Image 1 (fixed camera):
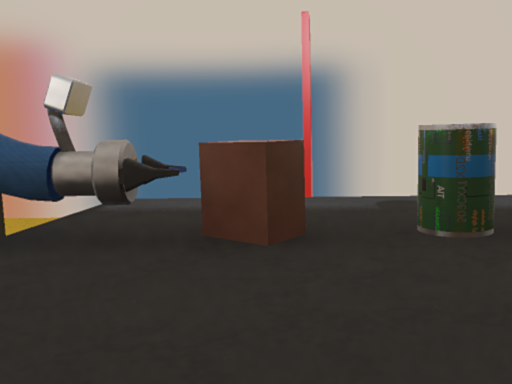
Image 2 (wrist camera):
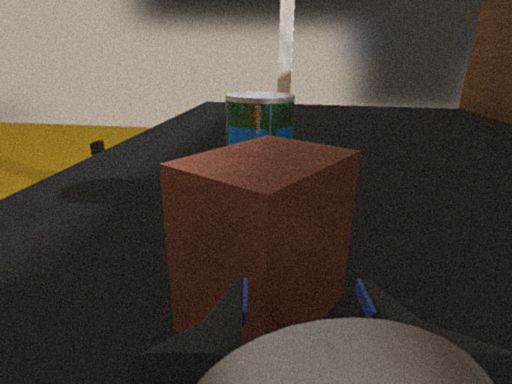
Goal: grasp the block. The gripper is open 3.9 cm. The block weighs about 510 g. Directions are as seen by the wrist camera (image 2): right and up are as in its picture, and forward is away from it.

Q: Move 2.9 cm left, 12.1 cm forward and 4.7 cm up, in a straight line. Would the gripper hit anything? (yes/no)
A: yes
